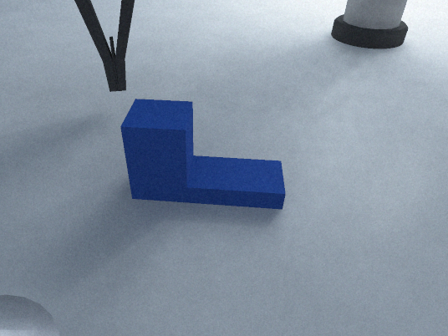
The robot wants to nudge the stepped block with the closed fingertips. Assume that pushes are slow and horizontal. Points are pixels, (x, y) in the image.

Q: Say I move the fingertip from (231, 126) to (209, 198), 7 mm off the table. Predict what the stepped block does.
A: It slides, and turns clockwise by about 55° (seen from above).
